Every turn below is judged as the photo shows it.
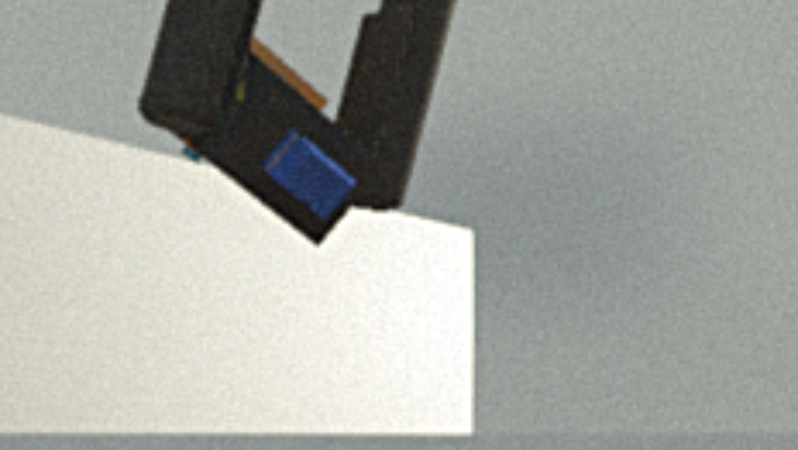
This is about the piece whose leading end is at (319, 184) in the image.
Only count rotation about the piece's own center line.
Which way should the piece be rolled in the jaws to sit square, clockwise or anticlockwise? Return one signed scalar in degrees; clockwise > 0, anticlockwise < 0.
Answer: -14
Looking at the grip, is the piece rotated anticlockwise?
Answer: No
